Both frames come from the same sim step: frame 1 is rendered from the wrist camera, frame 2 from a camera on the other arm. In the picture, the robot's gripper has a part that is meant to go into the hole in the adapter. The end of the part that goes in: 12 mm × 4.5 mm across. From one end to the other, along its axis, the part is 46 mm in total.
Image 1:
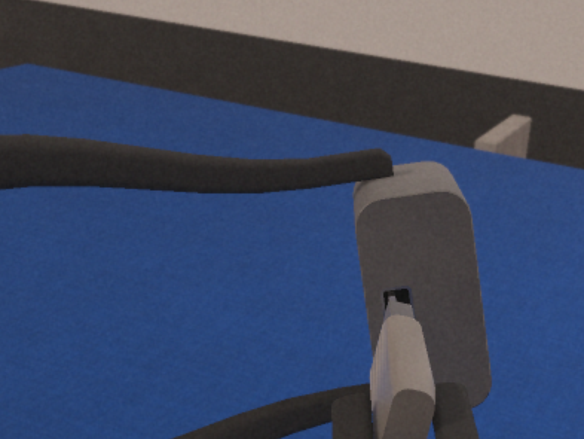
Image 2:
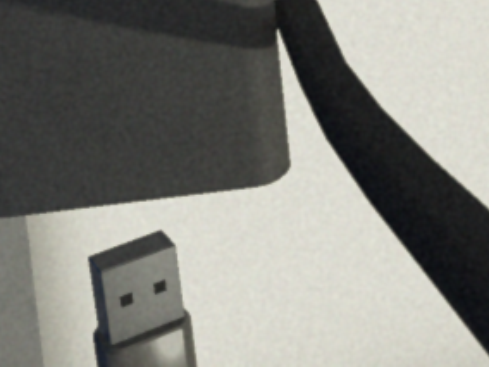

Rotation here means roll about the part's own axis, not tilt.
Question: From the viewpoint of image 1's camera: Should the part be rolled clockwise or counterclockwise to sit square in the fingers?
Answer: Counterclockwise
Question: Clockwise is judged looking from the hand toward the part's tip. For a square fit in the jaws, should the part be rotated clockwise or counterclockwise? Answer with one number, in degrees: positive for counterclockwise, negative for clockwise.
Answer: 21.7
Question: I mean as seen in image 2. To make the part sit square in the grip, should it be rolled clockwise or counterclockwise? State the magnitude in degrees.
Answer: Clockwise, 21.7°
